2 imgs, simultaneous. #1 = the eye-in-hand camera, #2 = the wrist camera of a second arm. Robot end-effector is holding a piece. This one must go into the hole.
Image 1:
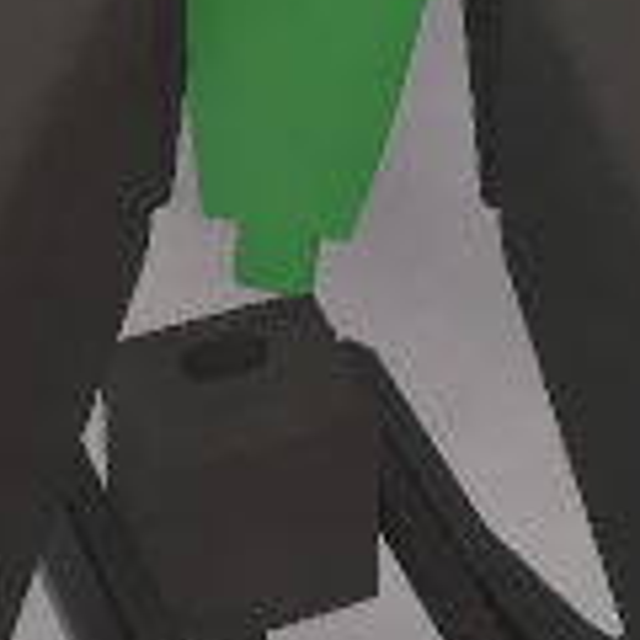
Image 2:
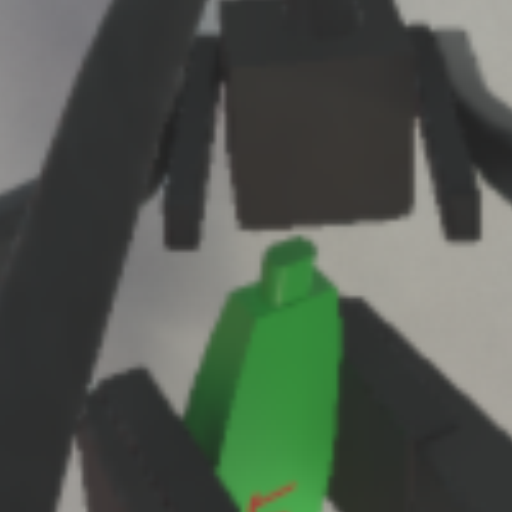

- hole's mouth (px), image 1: (223, 356)
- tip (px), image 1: (273, 279)
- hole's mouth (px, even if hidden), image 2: (323, 192)
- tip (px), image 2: (290, 250)
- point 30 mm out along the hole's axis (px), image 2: (327, 429)
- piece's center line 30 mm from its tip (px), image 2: (252, 461)
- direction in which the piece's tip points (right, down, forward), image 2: [0.08, -0.83, -0.55]
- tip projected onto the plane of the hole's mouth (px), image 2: (289, 199)
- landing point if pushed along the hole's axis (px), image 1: (273, 350)

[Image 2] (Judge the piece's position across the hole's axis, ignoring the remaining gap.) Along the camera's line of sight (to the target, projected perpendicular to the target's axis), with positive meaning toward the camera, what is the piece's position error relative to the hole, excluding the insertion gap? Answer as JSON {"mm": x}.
{"mm": 1}

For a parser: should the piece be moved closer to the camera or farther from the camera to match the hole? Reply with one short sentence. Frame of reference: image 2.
It should be moved farther from the camera.

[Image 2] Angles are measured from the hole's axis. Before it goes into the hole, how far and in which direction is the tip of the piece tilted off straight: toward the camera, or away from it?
4° toward the camera

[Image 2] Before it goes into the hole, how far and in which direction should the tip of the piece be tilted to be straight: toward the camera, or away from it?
4° away from the camera

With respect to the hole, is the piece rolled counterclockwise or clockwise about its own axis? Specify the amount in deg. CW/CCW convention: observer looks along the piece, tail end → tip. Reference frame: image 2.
clockwise, 30 deg

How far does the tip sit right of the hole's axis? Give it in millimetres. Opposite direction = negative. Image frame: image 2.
-3

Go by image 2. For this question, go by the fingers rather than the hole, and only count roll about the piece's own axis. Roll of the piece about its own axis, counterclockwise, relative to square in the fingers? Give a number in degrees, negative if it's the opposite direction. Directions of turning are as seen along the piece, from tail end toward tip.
-8

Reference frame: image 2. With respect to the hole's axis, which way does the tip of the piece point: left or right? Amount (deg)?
right, 9 deg

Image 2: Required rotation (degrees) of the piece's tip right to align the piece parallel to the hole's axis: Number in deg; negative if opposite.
-9
